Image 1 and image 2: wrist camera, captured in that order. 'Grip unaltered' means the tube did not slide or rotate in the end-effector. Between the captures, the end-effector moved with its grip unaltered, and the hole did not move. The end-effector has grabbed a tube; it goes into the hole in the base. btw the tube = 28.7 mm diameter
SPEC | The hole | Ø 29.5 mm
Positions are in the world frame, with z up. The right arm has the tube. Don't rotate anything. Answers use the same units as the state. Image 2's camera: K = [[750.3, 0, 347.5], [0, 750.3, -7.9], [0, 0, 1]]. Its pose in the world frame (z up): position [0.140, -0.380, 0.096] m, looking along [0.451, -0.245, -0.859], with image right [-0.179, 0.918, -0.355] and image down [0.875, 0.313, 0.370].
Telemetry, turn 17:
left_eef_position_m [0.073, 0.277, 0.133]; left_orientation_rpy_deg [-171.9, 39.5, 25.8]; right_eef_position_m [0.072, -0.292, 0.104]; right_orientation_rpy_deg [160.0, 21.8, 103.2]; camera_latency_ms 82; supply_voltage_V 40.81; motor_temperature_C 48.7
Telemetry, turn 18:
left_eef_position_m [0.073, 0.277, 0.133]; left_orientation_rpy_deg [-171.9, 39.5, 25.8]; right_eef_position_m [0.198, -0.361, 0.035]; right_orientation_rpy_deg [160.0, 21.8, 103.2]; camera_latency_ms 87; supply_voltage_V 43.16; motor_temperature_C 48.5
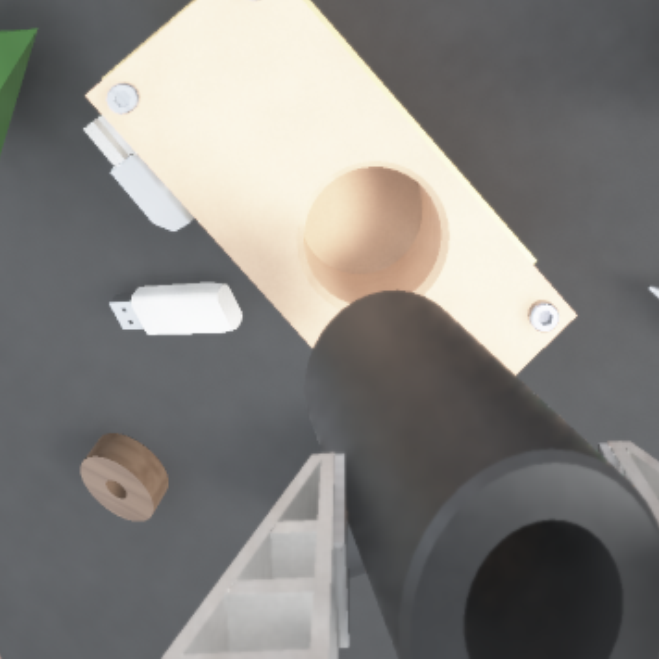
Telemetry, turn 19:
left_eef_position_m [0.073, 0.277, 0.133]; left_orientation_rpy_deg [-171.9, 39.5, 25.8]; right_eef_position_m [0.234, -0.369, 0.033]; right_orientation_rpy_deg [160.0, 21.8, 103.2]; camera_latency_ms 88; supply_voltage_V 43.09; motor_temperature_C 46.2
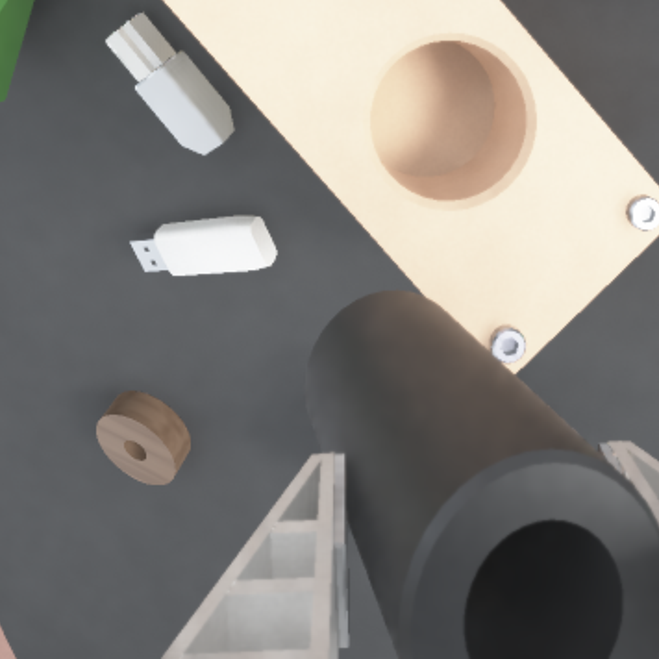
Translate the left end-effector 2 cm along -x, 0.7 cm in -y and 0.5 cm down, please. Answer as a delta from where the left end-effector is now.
[-0.020, -0.007, -0.005]

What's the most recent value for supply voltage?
43.09 V

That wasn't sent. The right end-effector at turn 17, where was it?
[0.072, -0.292, 0.104]
